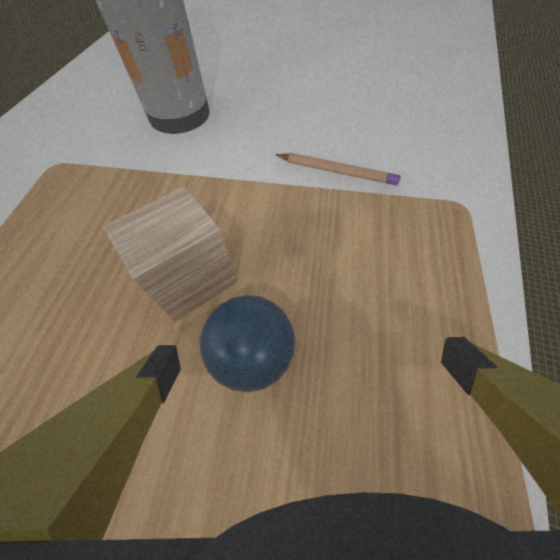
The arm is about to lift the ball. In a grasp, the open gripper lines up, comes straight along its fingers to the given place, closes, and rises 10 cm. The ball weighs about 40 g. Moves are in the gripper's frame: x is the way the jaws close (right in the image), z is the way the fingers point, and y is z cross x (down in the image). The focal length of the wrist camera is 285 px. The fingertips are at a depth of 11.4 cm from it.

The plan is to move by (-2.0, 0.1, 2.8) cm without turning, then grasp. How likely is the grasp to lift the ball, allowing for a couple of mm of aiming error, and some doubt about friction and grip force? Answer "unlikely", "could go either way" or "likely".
could go either way
